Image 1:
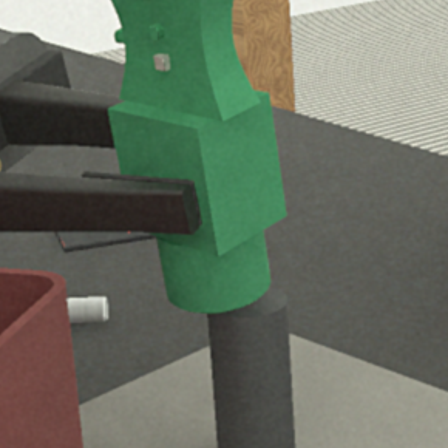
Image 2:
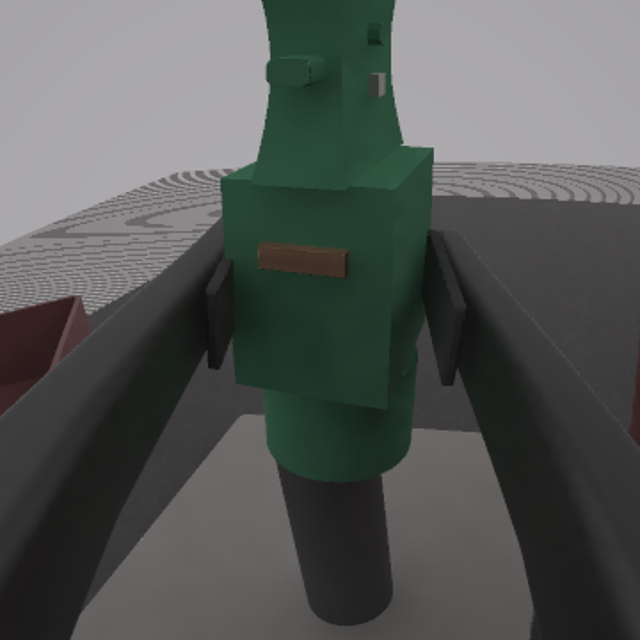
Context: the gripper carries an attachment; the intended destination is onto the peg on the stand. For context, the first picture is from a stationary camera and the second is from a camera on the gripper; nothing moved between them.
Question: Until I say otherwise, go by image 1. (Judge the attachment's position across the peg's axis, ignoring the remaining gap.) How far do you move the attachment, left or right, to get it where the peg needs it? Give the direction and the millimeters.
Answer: 6.9 mm right

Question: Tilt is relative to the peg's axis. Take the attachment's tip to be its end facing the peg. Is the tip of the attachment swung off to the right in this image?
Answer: Yes.

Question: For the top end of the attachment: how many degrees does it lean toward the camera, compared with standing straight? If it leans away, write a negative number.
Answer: +6°

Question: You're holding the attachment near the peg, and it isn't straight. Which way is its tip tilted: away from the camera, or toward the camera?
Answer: away

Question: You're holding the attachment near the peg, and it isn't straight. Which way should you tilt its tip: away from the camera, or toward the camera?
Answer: toward
